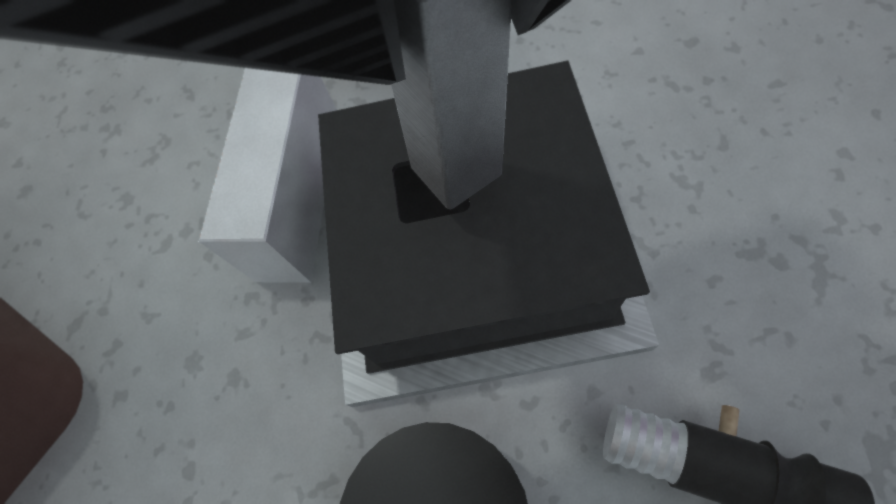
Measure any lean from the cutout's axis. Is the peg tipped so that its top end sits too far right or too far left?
right

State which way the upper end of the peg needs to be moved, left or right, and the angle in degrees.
Left, 3 degrees

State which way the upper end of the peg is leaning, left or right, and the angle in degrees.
Right, 3 degrees

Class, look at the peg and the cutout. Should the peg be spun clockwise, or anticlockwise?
clockwise

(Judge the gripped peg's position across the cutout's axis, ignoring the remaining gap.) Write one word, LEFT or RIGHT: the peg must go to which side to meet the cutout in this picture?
LEFT

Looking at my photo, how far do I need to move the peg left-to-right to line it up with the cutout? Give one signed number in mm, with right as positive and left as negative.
-8.3 mm

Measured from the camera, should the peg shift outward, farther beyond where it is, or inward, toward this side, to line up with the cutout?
Outward
